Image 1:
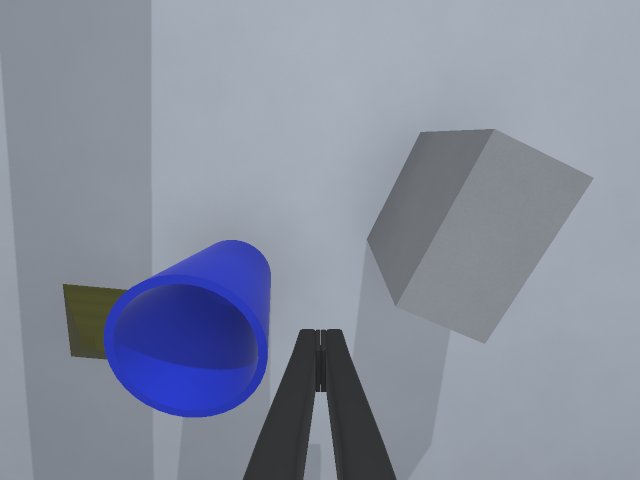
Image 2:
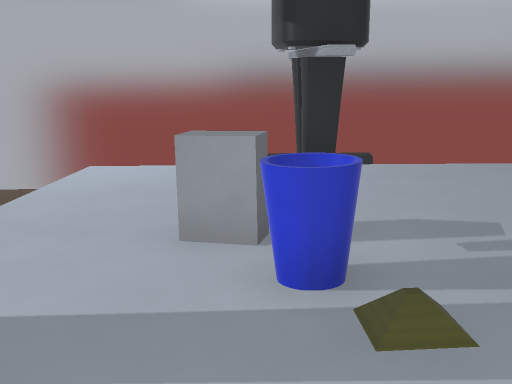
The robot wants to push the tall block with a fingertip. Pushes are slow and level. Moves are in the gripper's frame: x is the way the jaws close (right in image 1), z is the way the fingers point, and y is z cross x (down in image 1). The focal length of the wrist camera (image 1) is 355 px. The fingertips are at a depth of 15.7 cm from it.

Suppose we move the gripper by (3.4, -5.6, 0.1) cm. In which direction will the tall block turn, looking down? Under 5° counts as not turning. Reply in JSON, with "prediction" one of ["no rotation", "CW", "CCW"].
{"prediction": "CW"}
